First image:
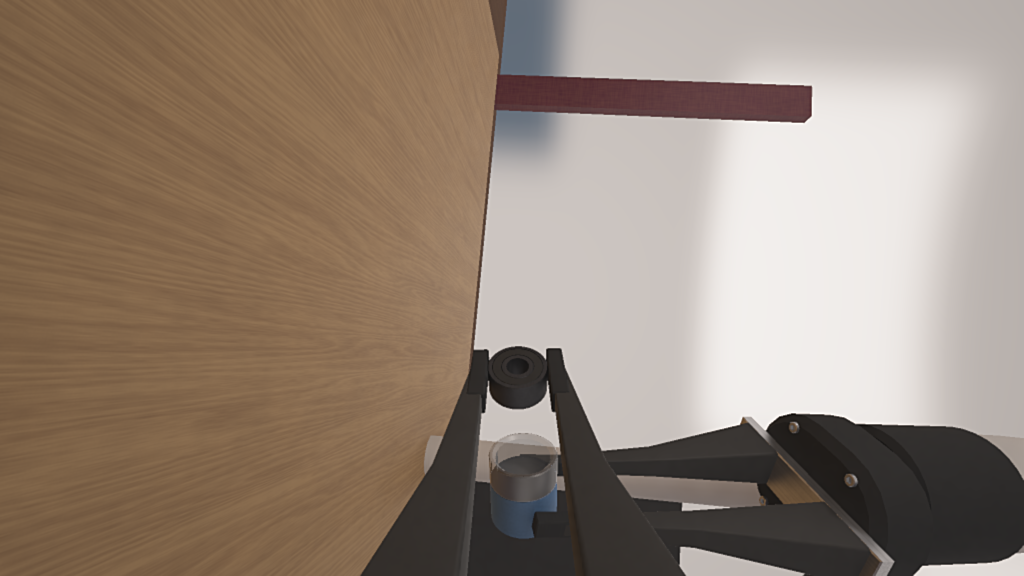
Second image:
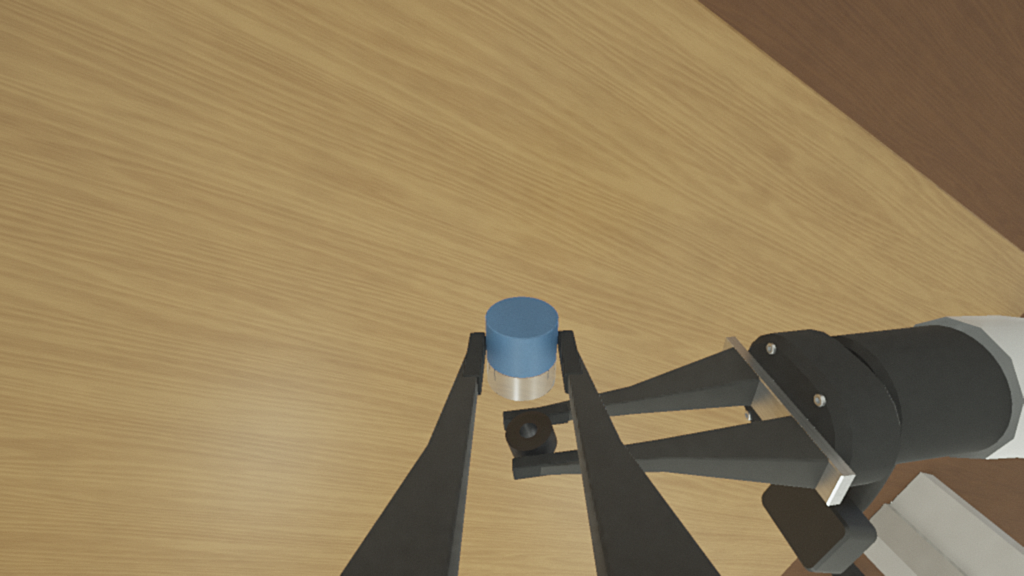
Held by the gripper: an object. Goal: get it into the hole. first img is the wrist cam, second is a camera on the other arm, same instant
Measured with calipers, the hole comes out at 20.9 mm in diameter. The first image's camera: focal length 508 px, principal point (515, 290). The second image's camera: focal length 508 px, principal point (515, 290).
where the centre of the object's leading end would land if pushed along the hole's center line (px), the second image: (529, 373)
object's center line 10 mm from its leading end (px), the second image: (534, 444)
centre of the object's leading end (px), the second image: (528, 430)
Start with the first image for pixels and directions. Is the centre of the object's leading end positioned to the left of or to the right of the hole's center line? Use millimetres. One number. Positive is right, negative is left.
-1.5
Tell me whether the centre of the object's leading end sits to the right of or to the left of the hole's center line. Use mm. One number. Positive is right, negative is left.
-1.5
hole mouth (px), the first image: (523, 453)
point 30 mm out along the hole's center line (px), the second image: (520, 431)
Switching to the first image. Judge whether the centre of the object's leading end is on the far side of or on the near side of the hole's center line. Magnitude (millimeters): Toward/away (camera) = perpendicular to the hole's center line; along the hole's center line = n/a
near side, 3.6 mm
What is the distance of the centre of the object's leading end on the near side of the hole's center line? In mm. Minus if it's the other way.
3.6
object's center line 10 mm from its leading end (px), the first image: (517, 366)
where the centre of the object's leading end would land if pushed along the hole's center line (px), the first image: (519, 459)
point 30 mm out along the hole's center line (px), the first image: (522, 384)
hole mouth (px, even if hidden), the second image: (521, 377)
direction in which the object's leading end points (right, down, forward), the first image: [0.01, 0.80, 0.60]
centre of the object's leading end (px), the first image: (518, 386)
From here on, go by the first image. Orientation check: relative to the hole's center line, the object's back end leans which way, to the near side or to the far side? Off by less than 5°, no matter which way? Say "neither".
near side
